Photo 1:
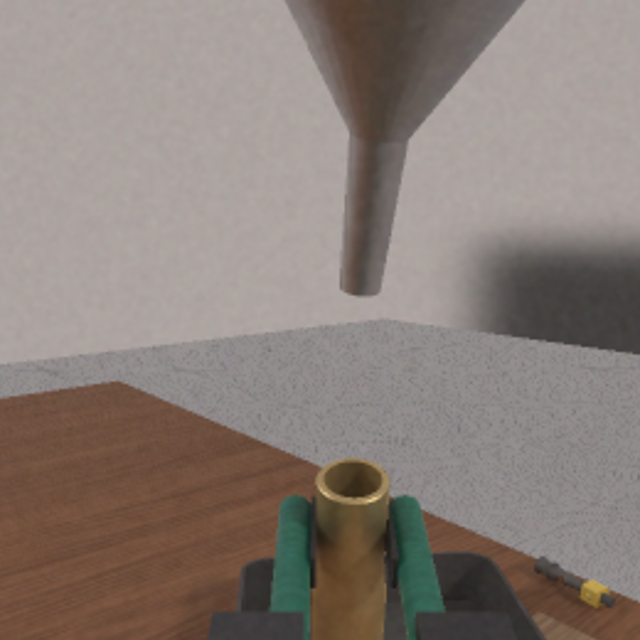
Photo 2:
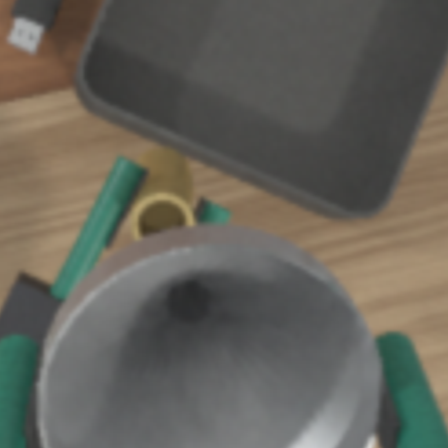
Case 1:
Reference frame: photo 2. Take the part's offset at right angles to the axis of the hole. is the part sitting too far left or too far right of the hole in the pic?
too far right
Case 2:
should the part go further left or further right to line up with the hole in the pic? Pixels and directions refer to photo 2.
further left
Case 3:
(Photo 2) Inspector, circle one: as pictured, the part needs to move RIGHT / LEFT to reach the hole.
Left
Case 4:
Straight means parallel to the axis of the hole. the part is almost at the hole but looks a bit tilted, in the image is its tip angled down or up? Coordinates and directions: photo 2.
its tip is angled up.
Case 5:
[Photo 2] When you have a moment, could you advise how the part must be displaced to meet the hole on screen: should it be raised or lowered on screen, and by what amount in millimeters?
Lowered, 5.9 mm
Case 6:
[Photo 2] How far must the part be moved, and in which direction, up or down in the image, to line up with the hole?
5.9 mm down
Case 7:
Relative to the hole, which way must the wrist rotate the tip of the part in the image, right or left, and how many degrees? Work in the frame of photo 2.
Right, 3 degrees
